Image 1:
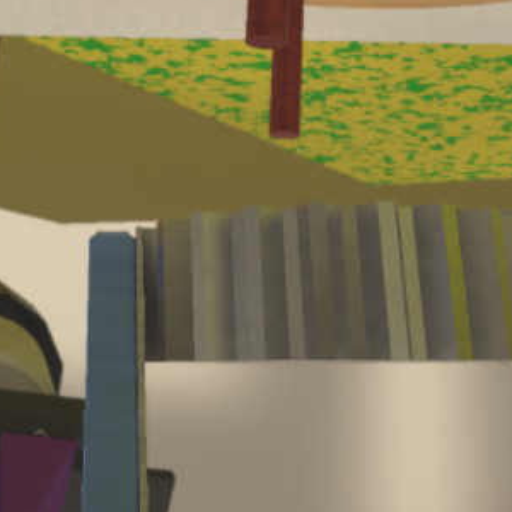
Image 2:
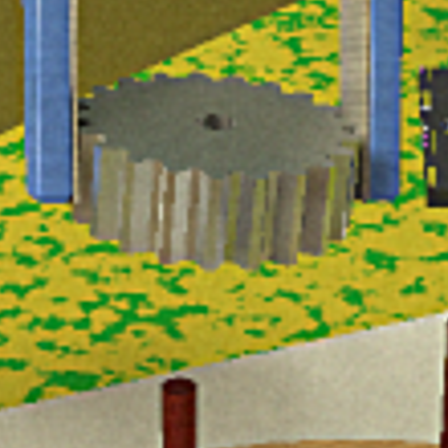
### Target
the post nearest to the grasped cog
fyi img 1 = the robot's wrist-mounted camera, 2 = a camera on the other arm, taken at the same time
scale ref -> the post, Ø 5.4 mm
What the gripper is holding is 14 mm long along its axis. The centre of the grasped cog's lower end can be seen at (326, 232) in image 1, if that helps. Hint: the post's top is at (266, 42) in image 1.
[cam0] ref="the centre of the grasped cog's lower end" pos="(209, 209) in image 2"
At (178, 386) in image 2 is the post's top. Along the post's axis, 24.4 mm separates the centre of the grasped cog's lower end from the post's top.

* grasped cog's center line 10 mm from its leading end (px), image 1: (333, 326)
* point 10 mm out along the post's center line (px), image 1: (263, 118)
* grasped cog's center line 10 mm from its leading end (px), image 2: (214, 145)
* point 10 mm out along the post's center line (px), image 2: (177, 326)
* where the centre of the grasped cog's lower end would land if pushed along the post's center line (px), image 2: (211, 356)
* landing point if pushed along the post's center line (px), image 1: (330, 25)
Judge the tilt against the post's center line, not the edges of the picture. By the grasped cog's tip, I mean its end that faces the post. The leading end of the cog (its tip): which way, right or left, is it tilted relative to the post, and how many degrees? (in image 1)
Left, 5.2°
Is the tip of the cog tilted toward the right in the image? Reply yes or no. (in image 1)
no
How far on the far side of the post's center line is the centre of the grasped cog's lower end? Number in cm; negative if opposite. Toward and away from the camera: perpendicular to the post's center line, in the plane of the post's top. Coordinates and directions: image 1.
-0.68
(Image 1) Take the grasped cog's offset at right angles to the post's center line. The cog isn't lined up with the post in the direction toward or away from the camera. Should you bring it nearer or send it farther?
Farther
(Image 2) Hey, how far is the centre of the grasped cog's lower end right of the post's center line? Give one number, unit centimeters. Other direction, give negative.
0.49
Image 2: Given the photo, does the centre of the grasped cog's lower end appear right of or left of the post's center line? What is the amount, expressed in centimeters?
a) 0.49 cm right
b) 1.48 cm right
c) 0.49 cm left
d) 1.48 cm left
a
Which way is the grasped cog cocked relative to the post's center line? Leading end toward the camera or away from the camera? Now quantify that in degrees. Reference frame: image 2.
1.1° toward
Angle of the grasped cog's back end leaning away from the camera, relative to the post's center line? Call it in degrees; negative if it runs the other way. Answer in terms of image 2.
1.1
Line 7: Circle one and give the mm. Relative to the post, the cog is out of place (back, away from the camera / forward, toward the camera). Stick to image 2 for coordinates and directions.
Back, away from the camera, 9.1 mm
